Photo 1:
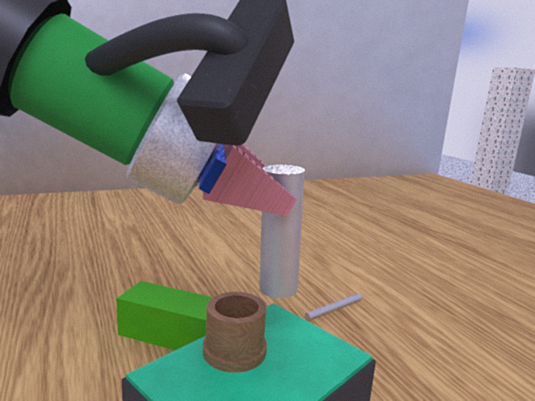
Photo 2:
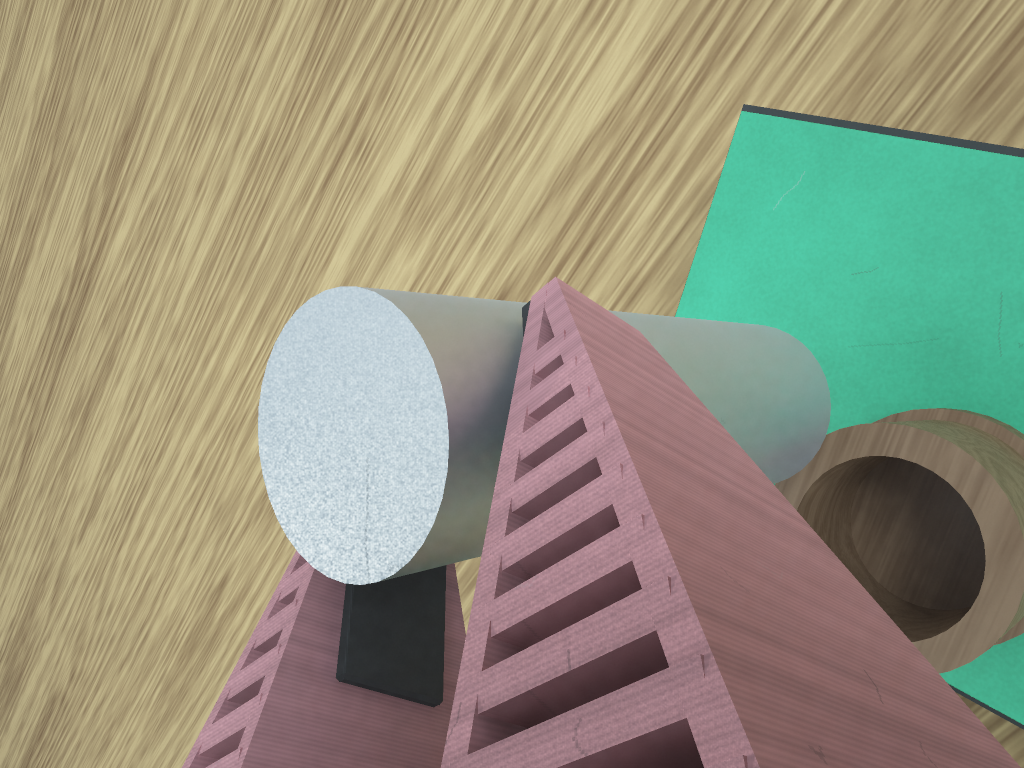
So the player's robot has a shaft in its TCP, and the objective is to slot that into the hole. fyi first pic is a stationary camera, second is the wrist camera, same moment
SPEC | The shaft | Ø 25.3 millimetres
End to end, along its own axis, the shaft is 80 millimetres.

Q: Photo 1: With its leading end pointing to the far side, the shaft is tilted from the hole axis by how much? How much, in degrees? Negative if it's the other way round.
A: 0
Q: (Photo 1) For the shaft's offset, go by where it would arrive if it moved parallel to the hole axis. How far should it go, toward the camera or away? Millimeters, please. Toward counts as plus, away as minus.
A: +6.8 mm
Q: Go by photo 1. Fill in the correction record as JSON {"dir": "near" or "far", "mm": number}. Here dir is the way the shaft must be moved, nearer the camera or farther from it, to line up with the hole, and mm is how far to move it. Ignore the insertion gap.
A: {"dir": "near", "mm": 6.8}
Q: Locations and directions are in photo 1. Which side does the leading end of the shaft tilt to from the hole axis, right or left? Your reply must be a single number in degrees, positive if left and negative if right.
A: -2
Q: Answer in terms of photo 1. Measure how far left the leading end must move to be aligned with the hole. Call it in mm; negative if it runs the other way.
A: 26.5
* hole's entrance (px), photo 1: (236, 306)
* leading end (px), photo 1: (278, 288)
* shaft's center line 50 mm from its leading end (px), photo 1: (281, 216)
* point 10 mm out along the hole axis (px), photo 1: (237, 292)
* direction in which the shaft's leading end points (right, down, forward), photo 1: [-0.03, 0.96, 0.28]
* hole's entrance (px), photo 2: (882, 548)
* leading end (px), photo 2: (749, 405)
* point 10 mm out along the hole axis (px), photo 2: (859, 557)
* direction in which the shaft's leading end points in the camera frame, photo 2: [0.65, -0.02, 0.76]
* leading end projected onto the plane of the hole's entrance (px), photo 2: (778, 404)
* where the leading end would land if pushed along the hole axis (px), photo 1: (277, 303)
